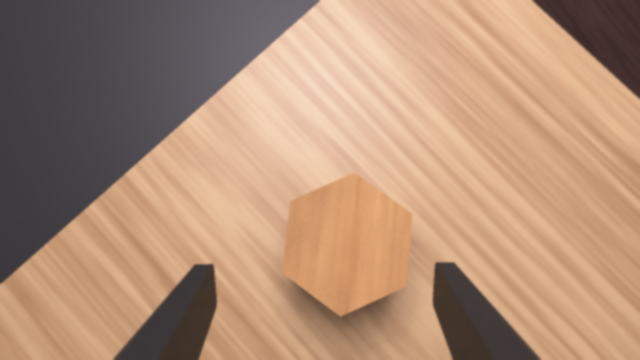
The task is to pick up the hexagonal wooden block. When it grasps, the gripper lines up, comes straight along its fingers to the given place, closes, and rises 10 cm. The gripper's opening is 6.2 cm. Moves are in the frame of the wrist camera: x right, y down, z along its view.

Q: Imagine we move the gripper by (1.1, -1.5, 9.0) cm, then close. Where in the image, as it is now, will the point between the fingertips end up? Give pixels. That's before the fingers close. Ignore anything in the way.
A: (344, 210)

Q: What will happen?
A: It's held firmly, and lifts cleanly.
